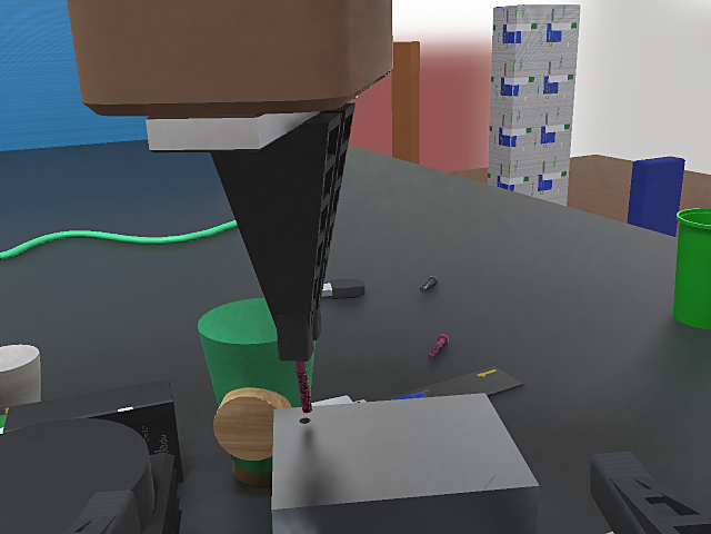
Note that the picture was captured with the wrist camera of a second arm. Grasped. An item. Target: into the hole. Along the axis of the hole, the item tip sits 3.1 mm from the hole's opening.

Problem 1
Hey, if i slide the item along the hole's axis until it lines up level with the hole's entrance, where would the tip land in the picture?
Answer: [308, 420]

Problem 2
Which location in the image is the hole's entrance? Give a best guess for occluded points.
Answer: [304, 420]

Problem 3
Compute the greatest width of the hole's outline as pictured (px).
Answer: 11 px

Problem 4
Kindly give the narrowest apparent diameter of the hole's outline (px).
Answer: 6 px

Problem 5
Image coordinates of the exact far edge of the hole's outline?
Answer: [304, 417]

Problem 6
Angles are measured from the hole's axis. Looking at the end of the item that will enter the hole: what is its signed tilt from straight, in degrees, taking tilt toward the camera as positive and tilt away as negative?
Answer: 9°

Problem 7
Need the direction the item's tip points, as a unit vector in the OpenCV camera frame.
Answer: [0.13, 0.98, 0.17]

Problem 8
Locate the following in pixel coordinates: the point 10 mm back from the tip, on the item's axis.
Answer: [302, 378]

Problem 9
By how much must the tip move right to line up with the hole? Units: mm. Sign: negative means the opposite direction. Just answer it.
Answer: -0.9

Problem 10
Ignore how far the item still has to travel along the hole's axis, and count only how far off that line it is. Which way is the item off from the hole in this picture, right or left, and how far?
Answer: Right, 0.9 mm

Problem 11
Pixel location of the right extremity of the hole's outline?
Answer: [310, 420]

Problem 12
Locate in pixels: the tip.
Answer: [307, 411]

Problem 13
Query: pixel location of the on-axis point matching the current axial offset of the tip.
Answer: [304, 411]

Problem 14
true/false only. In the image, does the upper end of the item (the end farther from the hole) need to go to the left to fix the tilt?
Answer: false

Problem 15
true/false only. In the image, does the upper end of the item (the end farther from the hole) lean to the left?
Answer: true
